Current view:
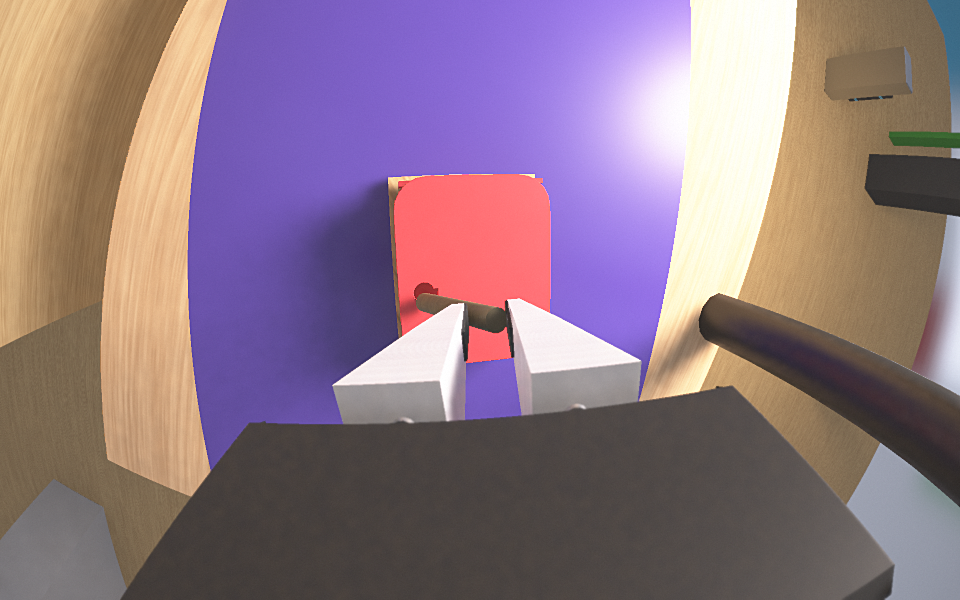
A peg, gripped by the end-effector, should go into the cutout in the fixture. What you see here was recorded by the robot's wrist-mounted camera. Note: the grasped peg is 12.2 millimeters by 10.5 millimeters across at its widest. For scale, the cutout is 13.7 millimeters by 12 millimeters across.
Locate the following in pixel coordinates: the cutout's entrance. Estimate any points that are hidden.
(424, 293)
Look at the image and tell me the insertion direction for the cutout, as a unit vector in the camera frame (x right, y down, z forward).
[-0.21, -0.23, 0.95]
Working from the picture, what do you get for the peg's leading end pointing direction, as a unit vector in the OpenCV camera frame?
[-0.50, -0.09, 0.86]
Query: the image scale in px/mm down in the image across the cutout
1.7
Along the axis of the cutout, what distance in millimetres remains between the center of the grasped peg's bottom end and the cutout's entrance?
Can't tell exactly when looking along the axis: roughly 0 to 9 mm. A side view would settle it.
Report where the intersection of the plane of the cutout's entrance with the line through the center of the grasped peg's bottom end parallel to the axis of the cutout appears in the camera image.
(424, 300)
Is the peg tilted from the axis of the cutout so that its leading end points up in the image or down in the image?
Down
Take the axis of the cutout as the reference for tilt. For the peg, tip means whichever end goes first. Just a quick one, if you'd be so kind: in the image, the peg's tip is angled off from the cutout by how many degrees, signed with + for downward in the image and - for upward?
+7°
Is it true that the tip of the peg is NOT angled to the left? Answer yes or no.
no
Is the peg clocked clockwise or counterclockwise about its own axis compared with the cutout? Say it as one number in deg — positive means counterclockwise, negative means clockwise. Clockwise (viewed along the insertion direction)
+4
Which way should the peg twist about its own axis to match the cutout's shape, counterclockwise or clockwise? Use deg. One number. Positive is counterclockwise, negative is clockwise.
-4
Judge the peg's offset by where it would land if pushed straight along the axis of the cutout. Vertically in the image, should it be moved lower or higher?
Higher
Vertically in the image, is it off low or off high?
Low
